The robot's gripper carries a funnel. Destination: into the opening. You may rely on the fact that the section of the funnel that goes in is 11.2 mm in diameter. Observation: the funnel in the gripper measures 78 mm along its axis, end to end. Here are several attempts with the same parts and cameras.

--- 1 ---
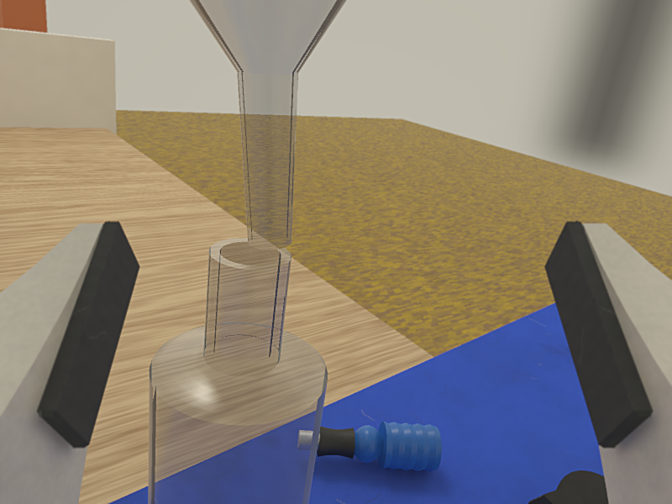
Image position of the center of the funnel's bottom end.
(269, 241)

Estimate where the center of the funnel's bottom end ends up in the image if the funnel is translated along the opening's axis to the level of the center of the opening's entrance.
(268, 251)

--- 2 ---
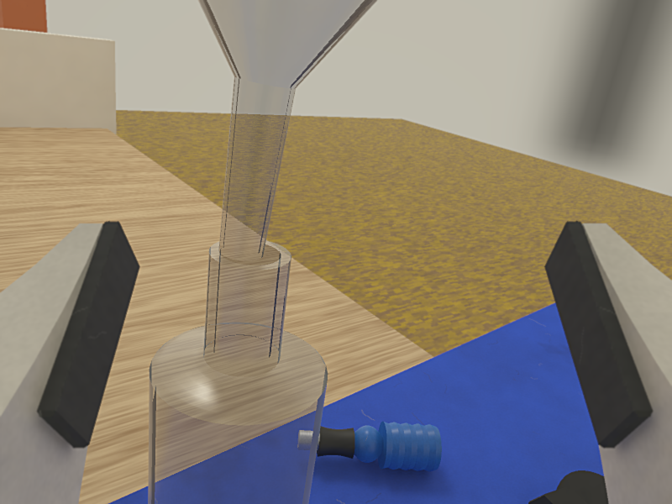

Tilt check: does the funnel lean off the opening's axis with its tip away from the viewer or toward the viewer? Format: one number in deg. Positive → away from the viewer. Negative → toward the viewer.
-1

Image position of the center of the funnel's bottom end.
(241, 252)

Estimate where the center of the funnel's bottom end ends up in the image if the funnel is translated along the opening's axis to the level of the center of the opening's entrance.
(240, 254)
